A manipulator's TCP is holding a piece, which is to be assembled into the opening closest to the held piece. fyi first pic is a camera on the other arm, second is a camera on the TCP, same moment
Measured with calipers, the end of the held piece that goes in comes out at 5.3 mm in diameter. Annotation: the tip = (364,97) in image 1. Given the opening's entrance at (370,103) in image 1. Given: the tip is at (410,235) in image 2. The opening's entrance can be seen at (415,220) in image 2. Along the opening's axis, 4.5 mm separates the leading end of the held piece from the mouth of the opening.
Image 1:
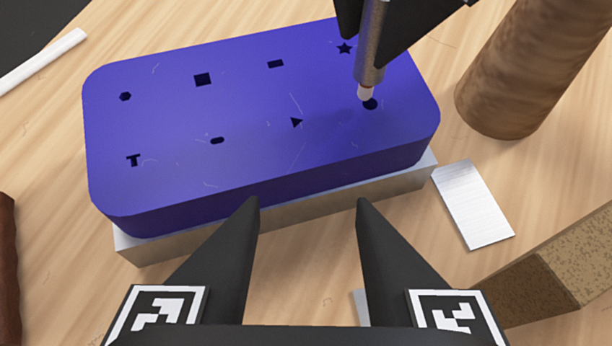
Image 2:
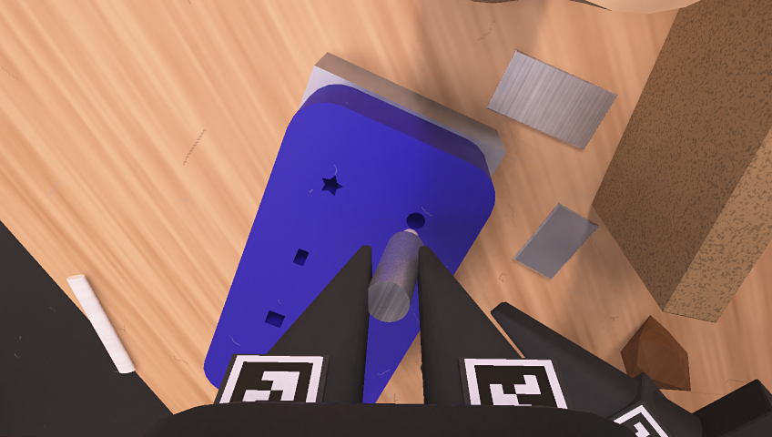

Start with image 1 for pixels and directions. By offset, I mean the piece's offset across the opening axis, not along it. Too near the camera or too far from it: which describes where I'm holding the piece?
Too near the camera.
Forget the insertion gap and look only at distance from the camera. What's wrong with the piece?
Too close to the camera.
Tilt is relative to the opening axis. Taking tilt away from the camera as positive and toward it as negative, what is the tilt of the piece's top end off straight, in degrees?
+9°
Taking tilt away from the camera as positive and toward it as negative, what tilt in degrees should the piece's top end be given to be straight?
-9°
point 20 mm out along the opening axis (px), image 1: (379,65)
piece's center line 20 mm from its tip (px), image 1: (373,49)
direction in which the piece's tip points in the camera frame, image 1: [-0.04, 0.60, 0.80]
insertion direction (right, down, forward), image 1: [-0.02, 0.46, 0.89]
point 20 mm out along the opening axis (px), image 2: (414,255)
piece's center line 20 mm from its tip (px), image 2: (400,264)
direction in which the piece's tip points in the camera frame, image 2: [0.17, -0.35, 0.92]
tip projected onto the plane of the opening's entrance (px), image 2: (410,228)
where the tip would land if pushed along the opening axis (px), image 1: (362,104)
